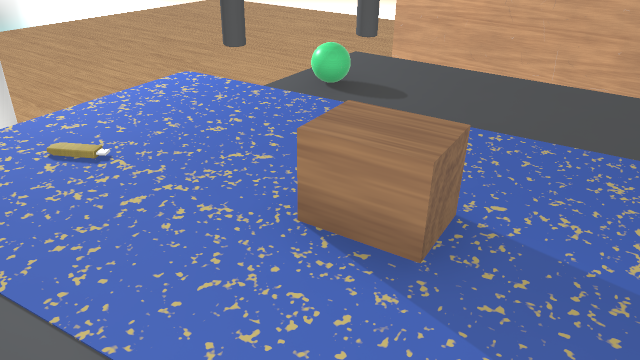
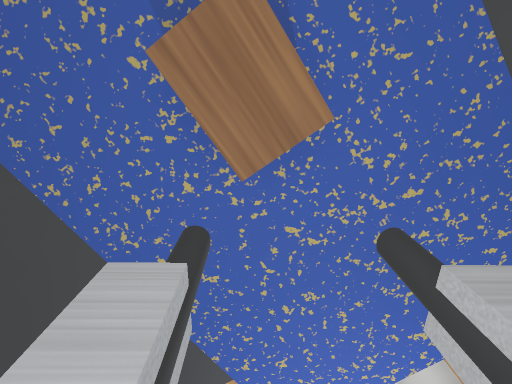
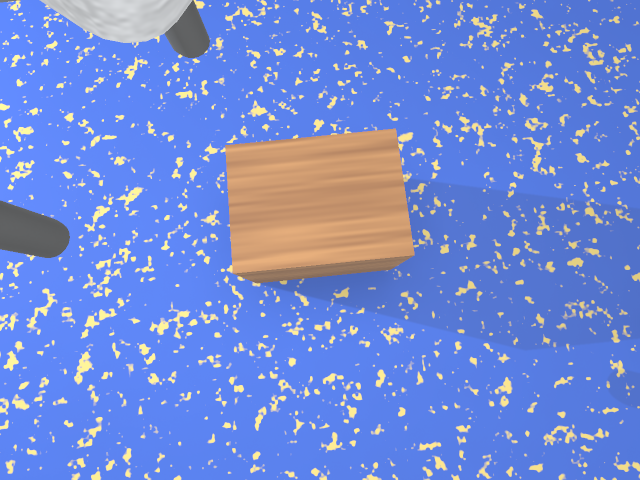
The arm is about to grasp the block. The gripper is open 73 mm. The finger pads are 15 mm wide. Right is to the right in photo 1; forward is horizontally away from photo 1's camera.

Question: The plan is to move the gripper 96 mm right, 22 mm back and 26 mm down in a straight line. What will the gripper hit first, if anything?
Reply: Nothing
